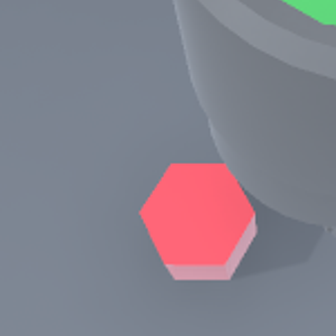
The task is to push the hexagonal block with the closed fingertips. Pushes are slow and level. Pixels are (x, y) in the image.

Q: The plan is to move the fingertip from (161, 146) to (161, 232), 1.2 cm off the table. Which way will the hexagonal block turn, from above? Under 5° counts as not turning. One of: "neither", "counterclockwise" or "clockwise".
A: counterclockwise
